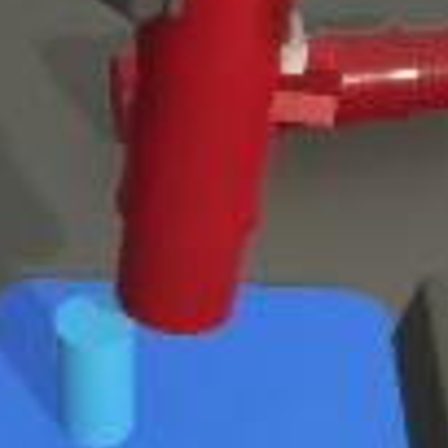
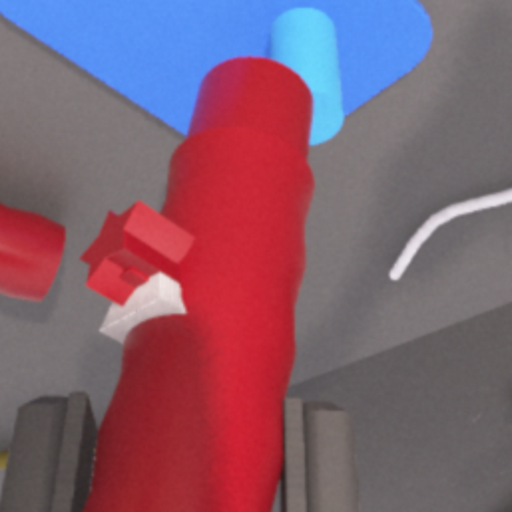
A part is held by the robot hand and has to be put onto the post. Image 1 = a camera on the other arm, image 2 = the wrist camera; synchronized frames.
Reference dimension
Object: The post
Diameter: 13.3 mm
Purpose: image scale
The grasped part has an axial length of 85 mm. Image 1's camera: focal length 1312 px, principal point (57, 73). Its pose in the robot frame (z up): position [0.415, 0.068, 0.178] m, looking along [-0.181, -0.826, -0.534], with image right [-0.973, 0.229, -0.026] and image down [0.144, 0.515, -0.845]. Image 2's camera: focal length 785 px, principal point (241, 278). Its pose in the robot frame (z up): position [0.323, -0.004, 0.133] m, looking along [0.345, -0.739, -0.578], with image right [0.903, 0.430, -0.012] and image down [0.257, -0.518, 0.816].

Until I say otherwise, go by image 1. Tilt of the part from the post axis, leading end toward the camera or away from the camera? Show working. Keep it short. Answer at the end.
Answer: Leading end at (174, 297)
50 mm back along its center line: (214, 24)
If it were straight, that would be at (181, 36)
The difference has a component of 14.2 px away from the camera
At about 3.49 px/mm, that's 14.2 / 3.49 = 4.1 mm
Its back end leans asin(4.1 / 50) = 5° that way, so its leading end points toward the camera
Answer: Toward

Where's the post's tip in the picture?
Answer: (94, 320)

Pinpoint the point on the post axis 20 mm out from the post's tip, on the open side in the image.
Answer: (92, 227)

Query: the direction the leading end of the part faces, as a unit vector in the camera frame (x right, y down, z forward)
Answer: [-0.07, 0.88, 0.47]

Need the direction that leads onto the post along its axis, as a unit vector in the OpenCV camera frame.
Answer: [0.03, 0.85, 0.53]

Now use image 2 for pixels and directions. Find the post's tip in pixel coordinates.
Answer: (306, 119)

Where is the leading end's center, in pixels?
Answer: (255, 102)

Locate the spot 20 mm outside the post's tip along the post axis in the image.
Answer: (311, 202)

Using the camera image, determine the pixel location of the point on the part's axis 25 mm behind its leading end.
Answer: (234, 215)

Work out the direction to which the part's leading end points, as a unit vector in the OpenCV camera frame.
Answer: [0.14, -0.81, 0.58]

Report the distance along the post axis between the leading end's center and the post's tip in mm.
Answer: 5.8 mm

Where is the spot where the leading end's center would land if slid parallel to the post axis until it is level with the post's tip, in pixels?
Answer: (255, 79)

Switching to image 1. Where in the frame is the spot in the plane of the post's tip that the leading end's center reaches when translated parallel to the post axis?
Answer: (173, 323)

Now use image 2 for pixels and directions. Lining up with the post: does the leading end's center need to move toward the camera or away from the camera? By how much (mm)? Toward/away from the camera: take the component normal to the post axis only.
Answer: Away, 9.7 mm

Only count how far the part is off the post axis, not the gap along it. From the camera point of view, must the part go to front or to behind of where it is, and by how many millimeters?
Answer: To behind, 9.7 mm
